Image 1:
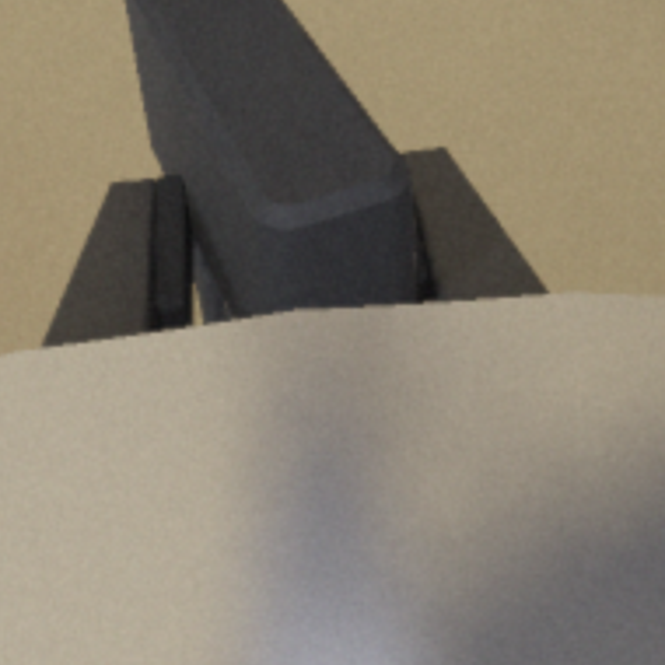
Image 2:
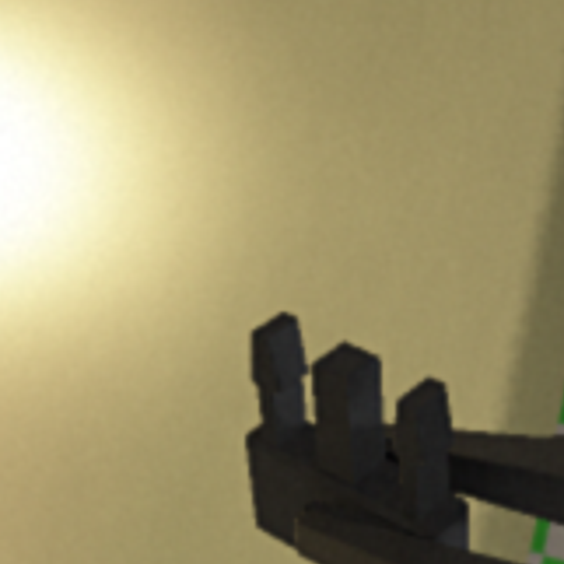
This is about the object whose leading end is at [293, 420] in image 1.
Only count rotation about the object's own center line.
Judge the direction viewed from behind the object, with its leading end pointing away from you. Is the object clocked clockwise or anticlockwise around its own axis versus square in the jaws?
anticlockwise
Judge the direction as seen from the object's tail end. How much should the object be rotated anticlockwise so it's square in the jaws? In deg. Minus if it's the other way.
-16
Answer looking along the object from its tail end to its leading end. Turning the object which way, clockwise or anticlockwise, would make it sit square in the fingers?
clockwise
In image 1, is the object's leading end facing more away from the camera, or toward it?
away
